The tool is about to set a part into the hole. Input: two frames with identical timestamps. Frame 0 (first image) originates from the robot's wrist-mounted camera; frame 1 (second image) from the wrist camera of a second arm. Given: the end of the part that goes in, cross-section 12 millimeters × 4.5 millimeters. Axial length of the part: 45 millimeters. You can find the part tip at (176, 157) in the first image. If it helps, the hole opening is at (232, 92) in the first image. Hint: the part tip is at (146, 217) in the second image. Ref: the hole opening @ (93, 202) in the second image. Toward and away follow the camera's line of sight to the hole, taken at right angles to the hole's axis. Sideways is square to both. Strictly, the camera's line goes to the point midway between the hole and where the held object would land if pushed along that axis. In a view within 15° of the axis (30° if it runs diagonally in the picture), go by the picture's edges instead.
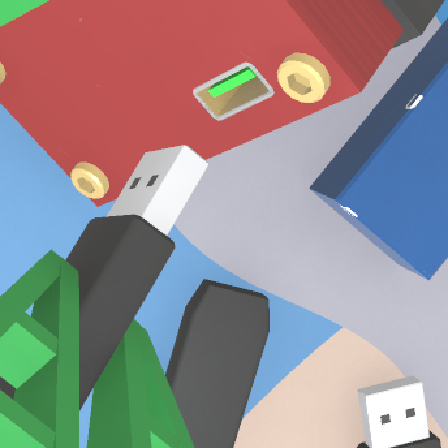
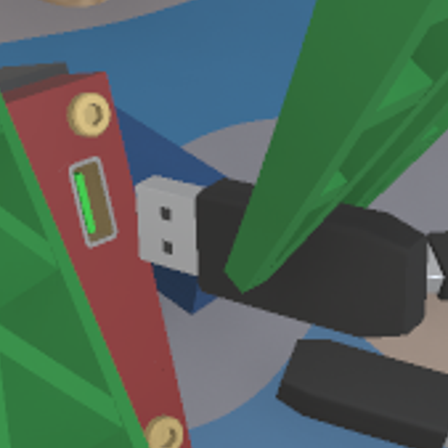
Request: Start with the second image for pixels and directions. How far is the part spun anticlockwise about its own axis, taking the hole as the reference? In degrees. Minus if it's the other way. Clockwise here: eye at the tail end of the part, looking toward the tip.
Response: -1
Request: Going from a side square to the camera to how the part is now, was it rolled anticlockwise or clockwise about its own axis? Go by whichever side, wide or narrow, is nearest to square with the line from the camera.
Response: Anticlockwise
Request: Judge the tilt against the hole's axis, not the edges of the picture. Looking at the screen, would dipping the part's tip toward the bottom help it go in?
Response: Yes
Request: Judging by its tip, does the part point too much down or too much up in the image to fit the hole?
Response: up
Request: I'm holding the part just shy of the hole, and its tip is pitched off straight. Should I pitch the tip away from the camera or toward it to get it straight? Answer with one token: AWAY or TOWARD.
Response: AWAY
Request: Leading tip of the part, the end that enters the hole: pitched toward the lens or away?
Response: Toward the lens
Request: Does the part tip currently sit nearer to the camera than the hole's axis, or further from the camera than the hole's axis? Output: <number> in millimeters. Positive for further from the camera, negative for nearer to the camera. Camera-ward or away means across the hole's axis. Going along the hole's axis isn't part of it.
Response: 1
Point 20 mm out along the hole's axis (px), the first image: (159, 185)
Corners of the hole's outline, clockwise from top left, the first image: (196, 93), (248, 65), (270, 91), (217, 117)
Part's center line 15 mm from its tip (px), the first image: (121, 249)
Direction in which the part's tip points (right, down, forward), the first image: [0.50, -0.83, 0.25]
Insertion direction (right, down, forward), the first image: [0.53, -0.68, 0.51]
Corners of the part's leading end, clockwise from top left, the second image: (134, 184), (154, 174), (158, 248), (138, 259)
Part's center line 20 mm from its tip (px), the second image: (257, 246)
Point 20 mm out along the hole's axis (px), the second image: (170, 209)
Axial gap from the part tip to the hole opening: 14 mm
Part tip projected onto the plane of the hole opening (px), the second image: (95, 211)
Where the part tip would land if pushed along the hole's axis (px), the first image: (225, 95)
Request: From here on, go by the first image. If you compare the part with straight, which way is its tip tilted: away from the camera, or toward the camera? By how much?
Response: Toward the camera, 16 degrees
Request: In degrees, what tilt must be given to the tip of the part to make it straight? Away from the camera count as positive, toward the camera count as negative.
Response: +16°
